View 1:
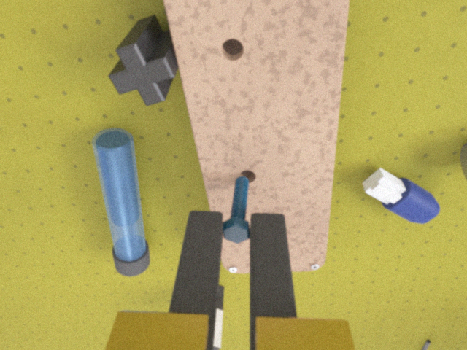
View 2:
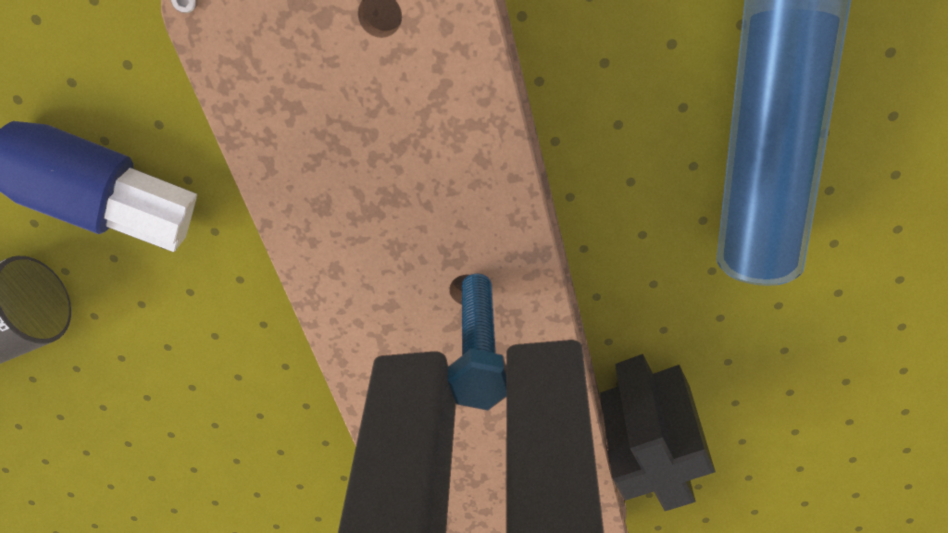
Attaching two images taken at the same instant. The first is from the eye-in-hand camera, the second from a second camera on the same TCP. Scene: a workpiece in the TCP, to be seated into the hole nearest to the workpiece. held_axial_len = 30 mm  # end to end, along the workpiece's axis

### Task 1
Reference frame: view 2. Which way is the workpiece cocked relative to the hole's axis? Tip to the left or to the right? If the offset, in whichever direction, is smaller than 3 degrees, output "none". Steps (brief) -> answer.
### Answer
Tip at (476, 285)
30 mm back along its center line: (479, 388)
If it were straight, that would be at (468, 383)
The difference has a component of 12.1 px to the right
At about 6.23 px/mm, that's 12.1 / 6.23 = 1.9 mm
Its back end leans asin(1.9 / 30) = 4° that way, so its tip points to the left
=> left

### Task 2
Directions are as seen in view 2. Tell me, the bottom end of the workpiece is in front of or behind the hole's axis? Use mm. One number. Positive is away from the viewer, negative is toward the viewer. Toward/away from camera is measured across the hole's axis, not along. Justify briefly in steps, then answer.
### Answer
View 2: tip at (476, 285), hole at (467, 290)
View 1: tip at (242, 181), hole at (247, 176)
Let g be the gap along the axis, d the offset away from view 2's camera, and s the offset to the right in view 2
s ≈ 1.7 mm
In view 2 it looks -1.1 mm out along the axis: 0.53 g + 0.85 d - 0.01 s = -1.1
In view 1 it looks 2.0 mm out along the axis: 0.65 g - 0.73 d - 0.19 s = 2.0
Solving: g = 1.3 mm, d = -2.1 mm
=> -2.1

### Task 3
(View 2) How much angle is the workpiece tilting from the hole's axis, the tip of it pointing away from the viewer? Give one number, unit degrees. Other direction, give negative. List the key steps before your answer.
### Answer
If it were straight, the workpiece would be seen about 32° from end-on
It's seen about 34° from end-on
Its back end leans 34 - 32 = 2° away from the viewer, so its tip points toward the viewer
=> -2

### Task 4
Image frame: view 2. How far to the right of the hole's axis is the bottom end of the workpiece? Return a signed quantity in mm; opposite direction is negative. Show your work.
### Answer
Tip at (476, 285), hole at (467, 290)
Gap along the axis ≈ 1.2 mm
Pushed straight in, it lands at (477, 282)
Its miss has a component of 8.5 px to the right
Scale that way ≈ 5.11 px/mm
Offset = 8.5 / 5.11 = 1.7 mm
=> 1.7
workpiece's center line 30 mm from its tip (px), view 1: (235, 234)
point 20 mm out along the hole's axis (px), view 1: (246, 211)
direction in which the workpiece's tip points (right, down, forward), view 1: [0.09, -0.61, 0.78]
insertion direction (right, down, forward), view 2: [0.05, -0.50, 0.86]
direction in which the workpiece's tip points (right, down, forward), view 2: [-0.01, -0.53, 0.85]
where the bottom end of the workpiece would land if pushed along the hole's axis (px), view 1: (242, 179)

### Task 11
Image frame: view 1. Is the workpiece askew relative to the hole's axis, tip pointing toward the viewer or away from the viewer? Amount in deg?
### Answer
away, 3 degrees
